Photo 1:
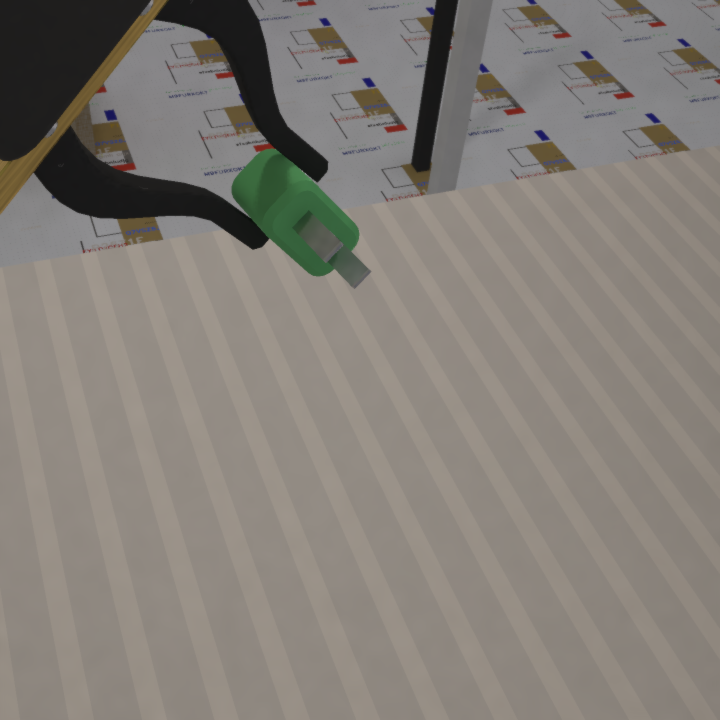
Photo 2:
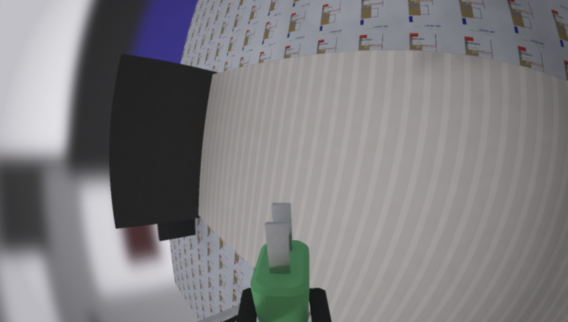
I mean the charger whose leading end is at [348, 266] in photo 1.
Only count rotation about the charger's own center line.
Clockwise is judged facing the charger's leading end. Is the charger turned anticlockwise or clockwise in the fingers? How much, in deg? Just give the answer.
clockwise, 5.3°
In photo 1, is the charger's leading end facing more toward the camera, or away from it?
toward
